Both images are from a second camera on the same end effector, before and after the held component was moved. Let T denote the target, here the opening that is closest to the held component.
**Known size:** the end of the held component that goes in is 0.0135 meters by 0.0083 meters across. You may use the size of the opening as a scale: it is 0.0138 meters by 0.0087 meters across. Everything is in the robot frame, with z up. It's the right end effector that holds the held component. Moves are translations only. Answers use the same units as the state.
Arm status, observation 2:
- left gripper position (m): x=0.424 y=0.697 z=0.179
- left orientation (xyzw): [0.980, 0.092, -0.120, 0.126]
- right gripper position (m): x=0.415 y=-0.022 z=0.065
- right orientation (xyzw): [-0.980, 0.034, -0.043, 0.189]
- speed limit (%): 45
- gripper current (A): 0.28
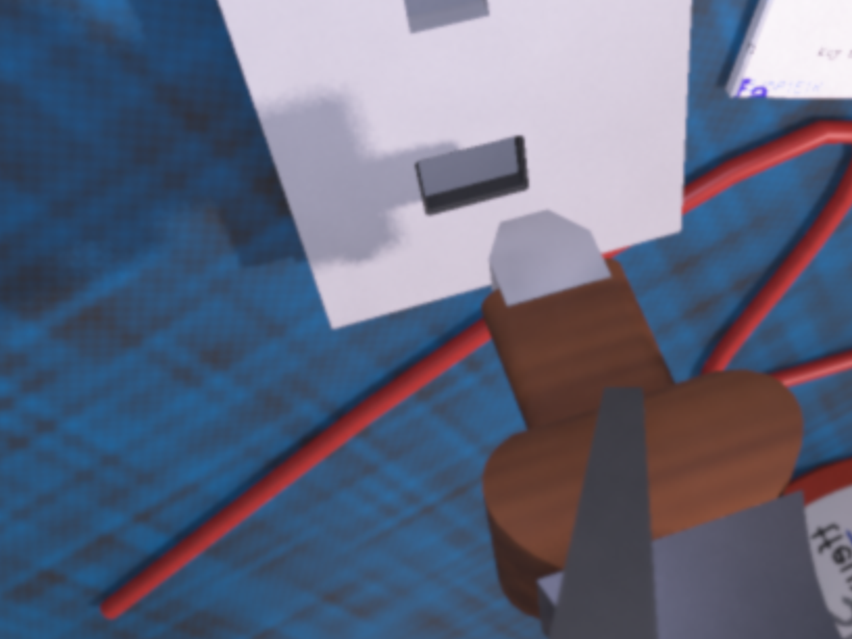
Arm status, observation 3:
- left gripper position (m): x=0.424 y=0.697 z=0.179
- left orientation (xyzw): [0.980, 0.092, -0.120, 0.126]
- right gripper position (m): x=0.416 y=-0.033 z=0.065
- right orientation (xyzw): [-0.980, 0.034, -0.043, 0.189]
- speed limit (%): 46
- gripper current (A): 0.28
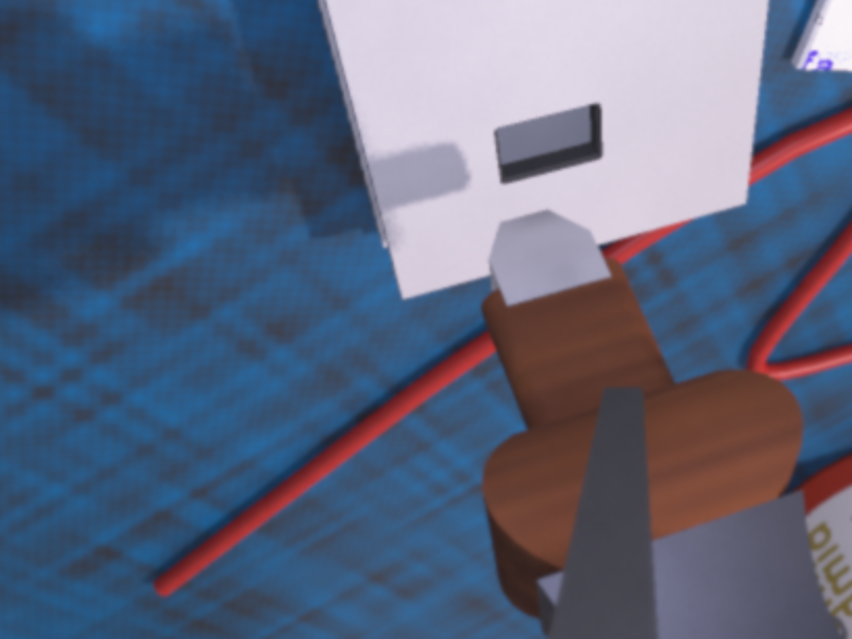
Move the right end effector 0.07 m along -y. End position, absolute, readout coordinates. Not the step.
x=0.416 y=-0.103 z=0.065
